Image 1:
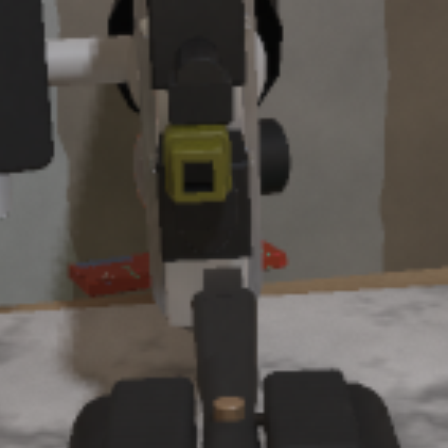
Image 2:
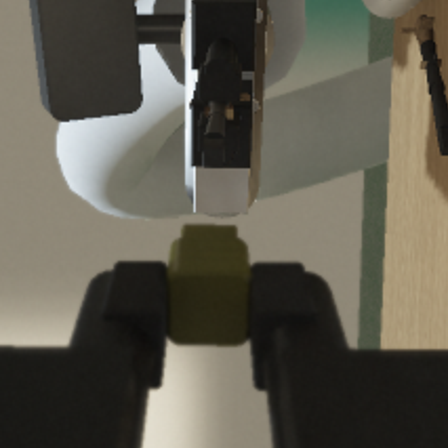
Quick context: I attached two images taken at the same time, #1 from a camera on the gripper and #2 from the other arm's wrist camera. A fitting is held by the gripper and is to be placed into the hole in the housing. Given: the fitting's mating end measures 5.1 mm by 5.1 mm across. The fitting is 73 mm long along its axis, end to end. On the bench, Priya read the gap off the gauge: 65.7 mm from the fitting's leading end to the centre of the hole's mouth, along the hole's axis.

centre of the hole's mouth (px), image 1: [198, 177]
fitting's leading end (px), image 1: [223, 285]
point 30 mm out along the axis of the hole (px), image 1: [200, 217]
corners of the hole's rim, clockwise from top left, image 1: [181, 162], [213, 160], [214, 191], [183, 193]
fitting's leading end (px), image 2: [212, 158]
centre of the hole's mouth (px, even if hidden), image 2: [209, 249]
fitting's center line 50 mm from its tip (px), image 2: [218, 109]
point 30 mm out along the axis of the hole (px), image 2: [209, 194]
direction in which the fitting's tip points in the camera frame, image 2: [-0.05, 0.41, -0.91]
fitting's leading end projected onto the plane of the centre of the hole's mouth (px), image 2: [212, 262]
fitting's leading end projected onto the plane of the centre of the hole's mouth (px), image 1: [212, 180]
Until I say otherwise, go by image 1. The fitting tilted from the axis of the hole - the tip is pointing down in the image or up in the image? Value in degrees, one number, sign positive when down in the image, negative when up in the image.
-2
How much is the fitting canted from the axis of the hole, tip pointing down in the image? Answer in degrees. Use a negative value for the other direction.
-2
